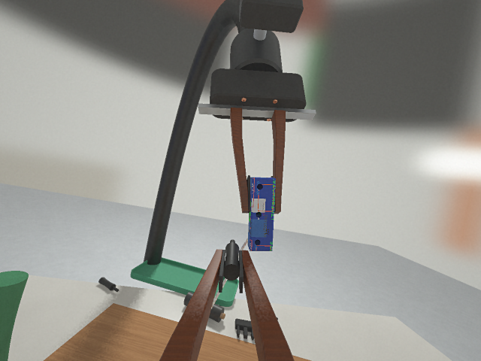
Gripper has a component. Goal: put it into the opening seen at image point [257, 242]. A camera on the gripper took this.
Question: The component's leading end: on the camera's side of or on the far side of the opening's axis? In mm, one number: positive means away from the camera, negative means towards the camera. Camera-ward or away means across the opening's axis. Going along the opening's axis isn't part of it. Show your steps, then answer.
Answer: Tip at (232, 241), opening at (257, 242)
Gap along the axis ≈ 0.4 mm
Pushed straight in, it lands at (232, 241)
Its miss has a component of 8.3 px towards the camera
Scale that way ≈ 1.11 px/mm
Offset = 8.3 / 1.11 = 7.5 mm
=> -7.5
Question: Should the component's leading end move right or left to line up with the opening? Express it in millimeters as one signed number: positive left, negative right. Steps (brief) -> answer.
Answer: Tip at (232, 241), opening at (257, 242)
Gap along the axis ≈ 0.4 mm
Pushed straight in, it lands at (232, 241)
Its miss has a component of 23.7 px left
Scale that way ≈ 1.13 px/mm
Offset = 23.7 / 1.13 = 21.0 mm
=> -21.0
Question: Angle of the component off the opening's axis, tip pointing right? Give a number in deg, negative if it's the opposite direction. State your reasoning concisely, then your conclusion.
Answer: Tip at (232, 241)
30 mm back along its center line: (231, 258)
If it were straight, that would be at (234, 256)
The difference has a component of 3.2 px left
At about 1.36 px/mm, that's 3.2 / 1.36 = 2.4 mm
Its tail end leans asin(2.4 / 30) = 5° that way, so its tip points right
=> 5
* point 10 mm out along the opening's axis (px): (259, 246)
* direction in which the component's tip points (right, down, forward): [0.00, -0.11, 0.99]
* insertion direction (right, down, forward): [-0.06, -0.05, 1.00]
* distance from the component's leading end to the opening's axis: 22.3 mm
